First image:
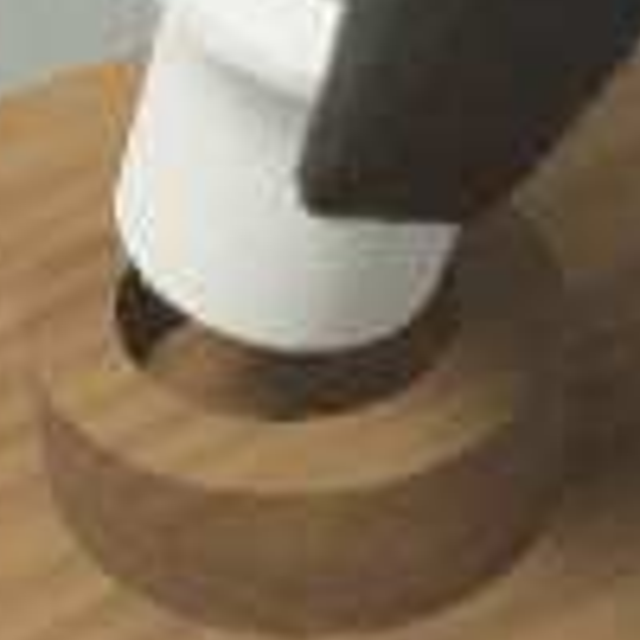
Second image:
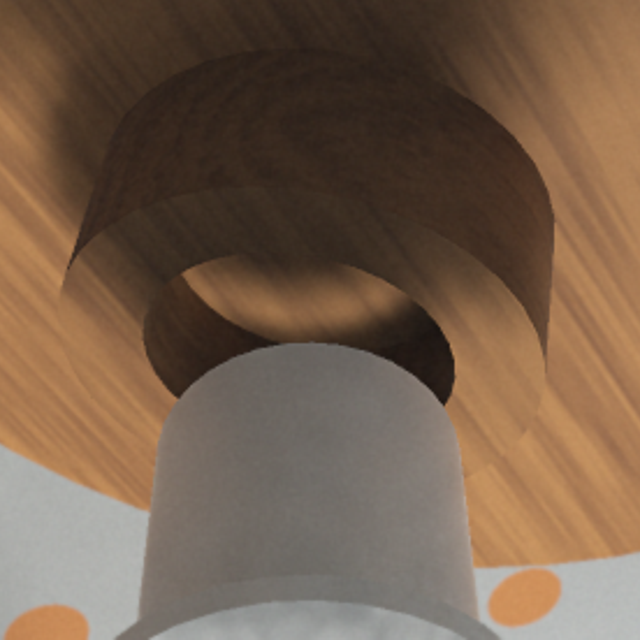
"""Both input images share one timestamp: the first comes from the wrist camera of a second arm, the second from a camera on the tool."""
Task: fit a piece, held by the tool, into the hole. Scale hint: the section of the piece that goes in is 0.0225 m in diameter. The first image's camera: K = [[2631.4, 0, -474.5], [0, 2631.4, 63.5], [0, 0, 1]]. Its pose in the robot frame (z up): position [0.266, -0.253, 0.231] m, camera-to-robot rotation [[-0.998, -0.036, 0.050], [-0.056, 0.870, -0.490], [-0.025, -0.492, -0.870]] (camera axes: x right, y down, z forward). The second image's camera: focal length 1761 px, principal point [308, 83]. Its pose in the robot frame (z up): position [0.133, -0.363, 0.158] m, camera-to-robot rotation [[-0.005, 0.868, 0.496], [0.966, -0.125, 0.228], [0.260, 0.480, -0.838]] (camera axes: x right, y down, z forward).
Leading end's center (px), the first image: [276, 224]
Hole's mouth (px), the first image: [285, 301]
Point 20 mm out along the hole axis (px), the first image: [265, 87]
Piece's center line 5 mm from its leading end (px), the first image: [292, 176]
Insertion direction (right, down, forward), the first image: [0.23, 0.79, 0.57]
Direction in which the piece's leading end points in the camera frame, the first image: [-0.02, 0.70, 0.71]
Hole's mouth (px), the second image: [297, 358]
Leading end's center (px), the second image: [308, 466]
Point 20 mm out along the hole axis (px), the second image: [252, 585]
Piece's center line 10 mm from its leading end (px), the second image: [308, 562]
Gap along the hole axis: 9.5 mm
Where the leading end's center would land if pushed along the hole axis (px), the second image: [326, 364]
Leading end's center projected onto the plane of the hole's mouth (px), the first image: [286, 323]
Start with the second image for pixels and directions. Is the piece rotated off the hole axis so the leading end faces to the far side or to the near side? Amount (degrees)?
16 deg to the far side
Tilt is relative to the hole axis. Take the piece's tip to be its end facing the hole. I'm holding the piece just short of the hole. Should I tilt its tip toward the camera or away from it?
Toward the camera.
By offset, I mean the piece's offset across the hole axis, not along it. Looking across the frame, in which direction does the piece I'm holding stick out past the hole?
To the right.
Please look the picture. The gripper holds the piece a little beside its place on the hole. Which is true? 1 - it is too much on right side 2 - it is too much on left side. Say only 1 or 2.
1
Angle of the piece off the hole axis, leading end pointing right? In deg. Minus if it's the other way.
-7
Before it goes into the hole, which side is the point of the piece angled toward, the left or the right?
It's angled toward the left.
